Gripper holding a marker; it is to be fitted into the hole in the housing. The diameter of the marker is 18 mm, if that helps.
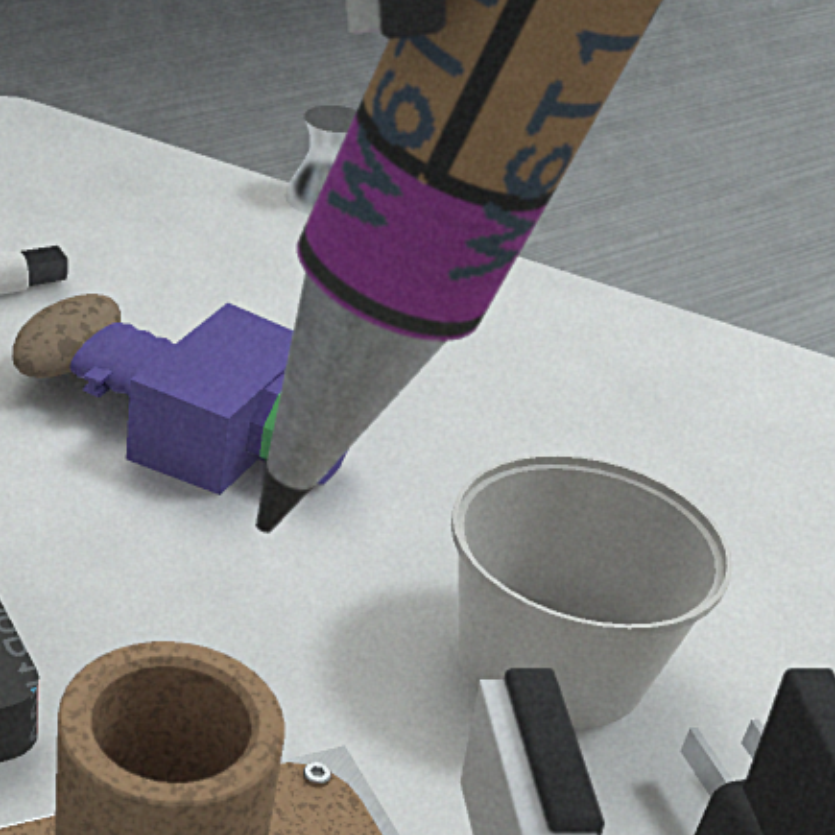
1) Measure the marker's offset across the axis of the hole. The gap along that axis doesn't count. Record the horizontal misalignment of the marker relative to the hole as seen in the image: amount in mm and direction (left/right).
8 mm right
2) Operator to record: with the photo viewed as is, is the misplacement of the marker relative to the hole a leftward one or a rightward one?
Rightward
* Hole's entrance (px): x=171, y=717
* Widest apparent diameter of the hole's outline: 161 px
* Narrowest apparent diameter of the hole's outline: 116 px
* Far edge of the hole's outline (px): x=179, y=661
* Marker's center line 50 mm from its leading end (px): x=486, y=87
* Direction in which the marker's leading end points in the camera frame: [-0.31, 0.71, 0.63]
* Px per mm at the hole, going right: 8.6
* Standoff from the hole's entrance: 30 mm
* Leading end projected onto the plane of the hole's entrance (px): x=236, y=727
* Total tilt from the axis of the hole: 15°
